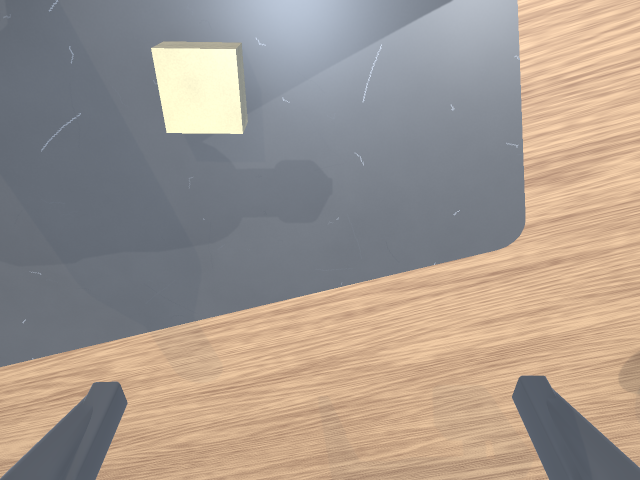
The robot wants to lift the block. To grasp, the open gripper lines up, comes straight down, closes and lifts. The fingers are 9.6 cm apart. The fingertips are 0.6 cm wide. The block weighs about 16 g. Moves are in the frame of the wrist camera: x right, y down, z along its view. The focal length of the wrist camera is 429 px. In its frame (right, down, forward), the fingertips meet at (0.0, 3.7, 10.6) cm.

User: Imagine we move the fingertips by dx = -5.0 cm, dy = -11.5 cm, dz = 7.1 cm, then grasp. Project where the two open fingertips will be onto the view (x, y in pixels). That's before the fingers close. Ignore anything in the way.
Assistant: (81, 49) and (315, 47)

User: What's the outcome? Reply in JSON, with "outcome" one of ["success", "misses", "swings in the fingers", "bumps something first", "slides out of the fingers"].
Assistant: {"outcome": "success"}

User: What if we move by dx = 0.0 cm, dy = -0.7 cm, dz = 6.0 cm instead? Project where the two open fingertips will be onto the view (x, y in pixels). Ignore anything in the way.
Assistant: (195, 318) and (443, 314)
